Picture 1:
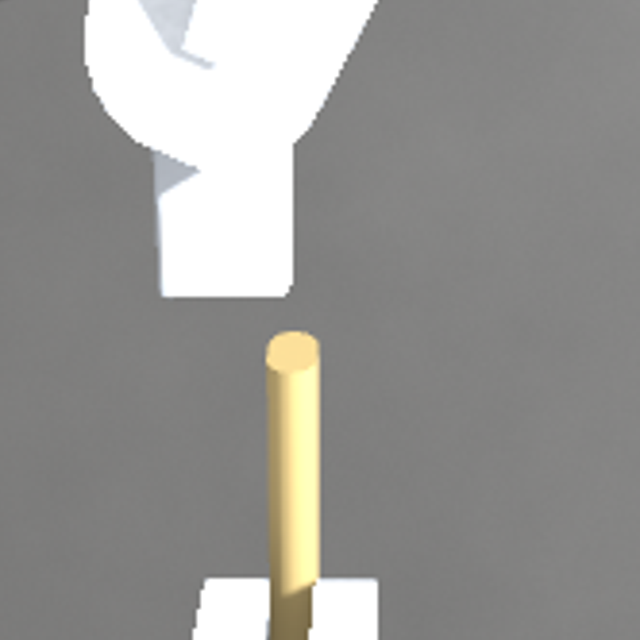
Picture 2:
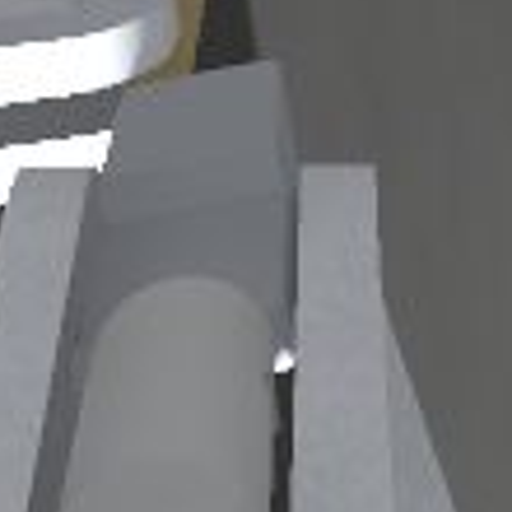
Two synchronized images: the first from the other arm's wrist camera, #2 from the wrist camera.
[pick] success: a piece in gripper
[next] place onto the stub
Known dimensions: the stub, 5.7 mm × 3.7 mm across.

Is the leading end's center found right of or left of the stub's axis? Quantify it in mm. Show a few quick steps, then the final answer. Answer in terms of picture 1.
Leading end at (229, 261), stub at (292, 352)
Gap along the axis ≈ 3.7 mm
Pushed straight on, it lands at (230, 303)
Its miss has a component of 61.6 px left
Scale that way ≈ 13.06 px/mm
Offset = 61.6 / 13.06 = 4.7 mm
=> 4.7 mm left
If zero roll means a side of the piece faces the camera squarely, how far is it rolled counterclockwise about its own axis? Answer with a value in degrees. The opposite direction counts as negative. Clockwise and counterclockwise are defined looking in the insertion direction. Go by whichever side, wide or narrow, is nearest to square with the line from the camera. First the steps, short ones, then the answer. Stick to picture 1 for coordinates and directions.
Across its leading end, its midline runs from (166, 262) to (291, 260)
Square to the camera, that would run from (166, 264) to (291, 257)
So it's rolled about 5° clockwise
=> -5
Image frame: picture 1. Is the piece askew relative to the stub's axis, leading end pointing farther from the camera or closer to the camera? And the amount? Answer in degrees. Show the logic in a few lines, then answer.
Leading end at (229, 261)
10 mm back along its center line: (225, 143)
If it were straight, that would be at (227, 143)
The difference has a component of 0.5 px farther from the camera
At about 5.37 px/mm, that's 0.5 / 5.37 = 0.1 mm
Its rear end leans asin(0.1 / 10) = 1° that way, so its leading end points closer to the camera
=> 1° closer
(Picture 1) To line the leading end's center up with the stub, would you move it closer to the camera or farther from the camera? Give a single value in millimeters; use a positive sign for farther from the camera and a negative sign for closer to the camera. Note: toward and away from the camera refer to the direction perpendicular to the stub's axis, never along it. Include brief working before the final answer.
Picture 1: leading end at (229, 261), stub at (292, 352)
Picture 2: leading end at (211, 137), stub at (132, 200)
Let g be the gap along the axis, d the offset away from picture 1's camera, and s the offset to the right in picture 1
s ≈ -4.7 mm
In picture 1 it looks 7.0 mm out along the axis: 0.85 g + 0.52 d + 0.01 s = 7.0
In picture 2 it looks 4.7 mm across the axis (right is positive): 0.91 d + 0.42 s = 4.7
Solving: g = 3.8 mm, d = 7.3 mm
=> -7.3
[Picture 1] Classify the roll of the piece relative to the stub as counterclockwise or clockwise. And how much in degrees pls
2° counterclockwise
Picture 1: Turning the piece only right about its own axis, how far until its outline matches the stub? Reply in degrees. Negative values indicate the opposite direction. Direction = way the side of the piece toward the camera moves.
-2
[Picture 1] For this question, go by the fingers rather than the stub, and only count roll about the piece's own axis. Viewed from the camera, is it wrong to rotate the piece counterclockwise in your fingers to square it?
Yes
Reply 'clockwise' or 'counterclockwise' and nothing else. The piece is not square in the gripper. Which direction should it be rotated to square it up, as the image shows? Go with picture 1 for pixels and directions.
clockwise
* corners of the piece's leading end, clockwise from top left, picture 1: (174, 228), (294, 226), (289, 297), (158, 300)
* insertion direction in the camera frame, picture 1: [-0.01, 0.96, 0.28]
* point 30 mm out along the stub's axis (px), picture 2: (79, 441)
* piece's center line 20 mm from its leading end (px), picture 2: (194, 273)
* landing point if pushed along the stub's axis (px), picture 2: (214, 115)
